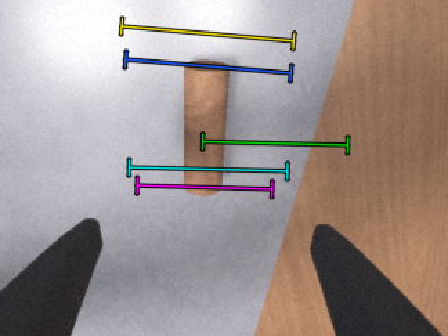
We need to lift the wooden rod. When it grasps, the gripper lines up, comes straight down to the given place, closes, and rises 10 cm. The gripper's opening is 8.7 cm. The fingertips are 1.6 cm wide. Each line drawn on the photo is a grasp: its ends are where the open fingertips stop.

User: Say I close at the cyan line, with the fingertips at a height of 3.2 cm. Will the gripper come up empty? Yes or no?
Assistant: Yes
